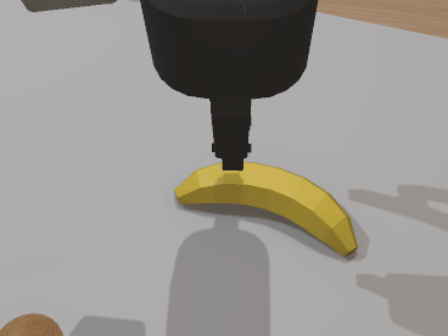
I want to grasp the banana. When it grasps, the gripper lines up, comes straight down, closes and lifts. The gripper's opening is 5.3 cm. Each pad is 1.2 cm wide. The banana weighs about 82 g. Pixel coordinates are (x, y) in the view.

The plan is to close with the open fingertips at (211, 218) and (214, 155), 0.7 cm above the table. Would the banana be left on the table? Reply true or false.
false
